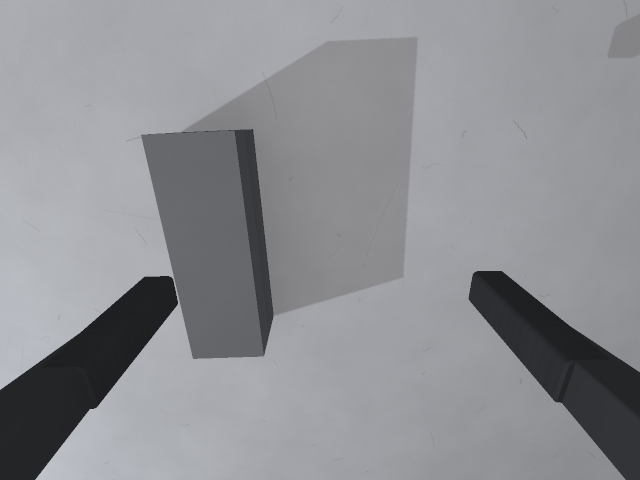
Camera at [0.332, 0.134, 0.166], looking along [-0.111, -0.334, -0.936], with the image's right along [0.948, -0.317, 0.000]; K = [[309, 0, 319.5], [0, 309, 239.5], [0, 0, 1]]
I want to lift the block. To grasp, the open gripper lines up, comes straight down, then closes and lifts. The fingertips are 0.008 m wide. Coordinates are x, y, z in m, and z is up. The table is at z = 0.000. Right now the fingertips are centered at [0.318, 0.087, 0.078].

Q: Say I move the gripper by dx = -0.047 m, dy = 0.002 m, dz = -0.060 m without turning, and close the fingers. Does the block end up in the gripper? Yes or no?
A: Yes

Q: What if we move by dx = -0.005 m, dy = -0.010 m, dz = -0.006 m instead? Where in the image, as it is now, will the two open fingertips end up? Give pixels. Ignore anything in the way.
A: [184, 308] and [450, 304]

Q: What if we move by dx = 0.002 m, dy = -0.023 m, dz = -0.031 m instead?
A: [236, 296] and [450, 292]

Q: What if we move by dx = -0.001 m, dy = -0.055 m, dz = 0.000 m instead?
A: [241, 410] and [489, 407]
